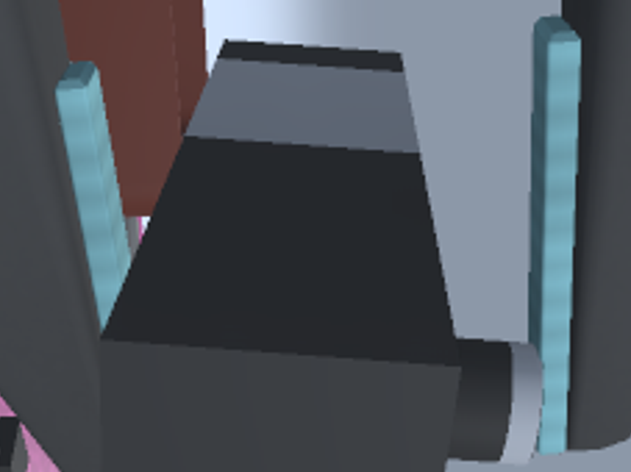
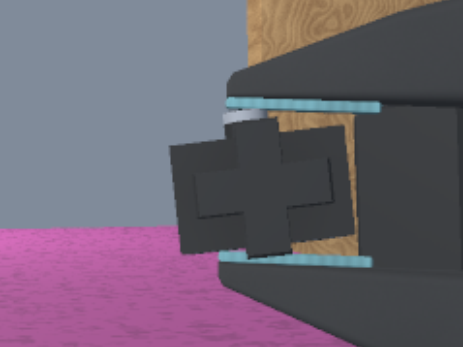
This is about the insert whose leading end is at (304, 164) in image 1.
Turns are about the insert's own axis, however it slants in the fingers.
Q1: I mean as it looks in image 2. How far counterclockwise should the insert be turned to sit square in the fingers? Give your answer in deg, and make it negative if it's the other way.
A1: -9

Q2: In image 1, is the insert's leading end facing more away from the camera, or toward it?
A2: away
